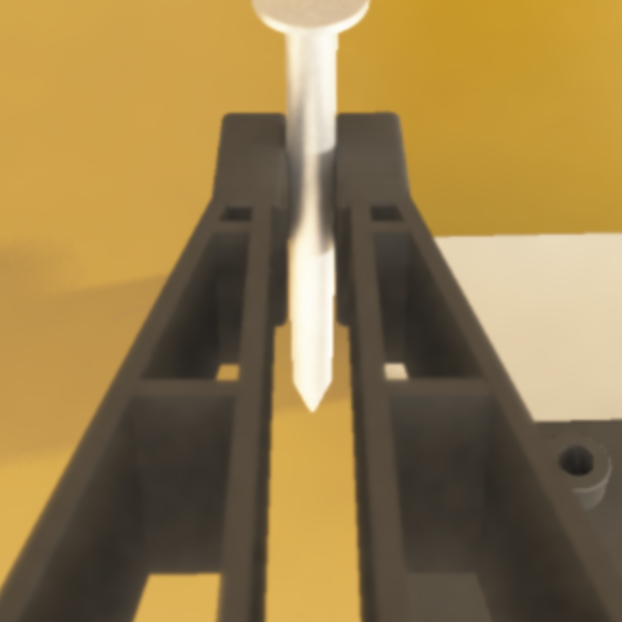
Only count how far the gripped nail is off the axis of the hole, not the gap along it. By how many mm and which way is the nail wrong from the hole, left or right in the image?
43 mm left

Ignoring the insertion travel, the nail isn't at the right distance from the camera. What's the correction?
Move it farther from the camera.

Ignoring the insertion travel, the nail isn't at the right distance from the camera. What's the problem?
It's too close to the camera.
